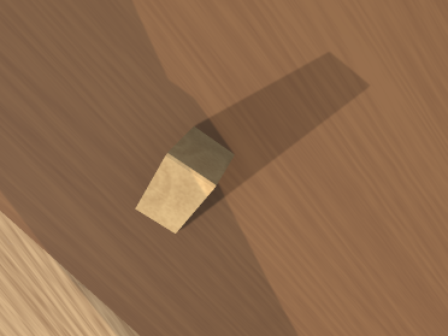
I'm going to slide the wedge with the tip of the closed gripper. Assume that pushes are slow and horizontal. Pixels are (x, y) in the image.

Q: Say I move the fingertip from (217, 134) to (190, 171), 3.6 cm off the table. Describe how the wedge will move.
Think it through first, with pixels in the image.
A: In the image, it goes mostly down.
The center of mass is at (185, 179). Projected to the push's height, it's at (176, 192).
The push's line passes through the center of mass.
Pushing down, through the center of mass, slides it with almost no turn.
Answer: It slides along with almost no turn.
